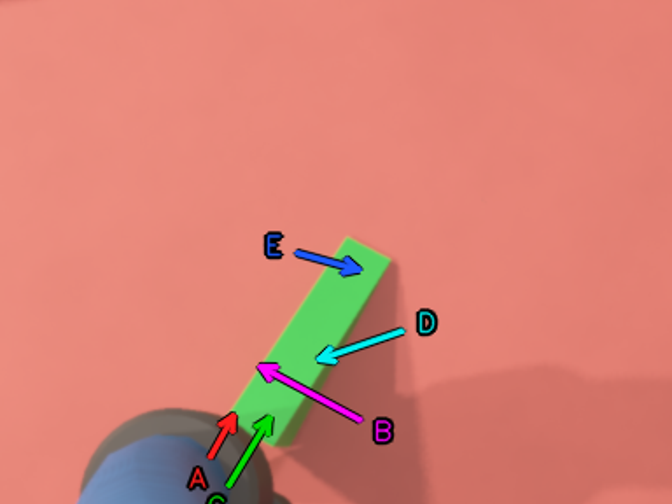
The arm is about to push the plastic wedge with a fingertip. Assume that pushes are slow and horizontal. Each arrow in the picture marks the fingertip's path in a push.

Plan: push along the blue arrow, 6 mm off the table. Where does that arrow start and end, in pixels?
From (297, 253) to (358, 269)

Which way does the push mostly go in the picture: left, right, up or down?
right

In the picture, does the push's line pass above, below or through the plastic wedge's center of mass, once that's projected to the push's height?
Above it

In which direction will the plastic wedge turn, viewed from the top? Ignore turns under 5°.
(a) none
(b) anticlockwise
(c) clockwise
c
